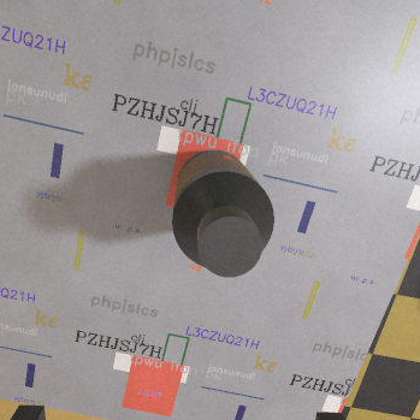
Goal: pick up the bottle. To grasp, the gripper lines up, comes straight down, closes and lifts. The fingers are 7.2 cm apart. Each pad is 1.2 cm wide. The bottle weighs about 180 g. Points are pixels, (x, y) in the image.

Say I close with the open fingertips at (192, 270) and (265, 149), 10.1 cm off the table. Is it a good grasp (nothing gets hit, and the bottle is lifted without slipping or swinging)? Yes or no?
Yes
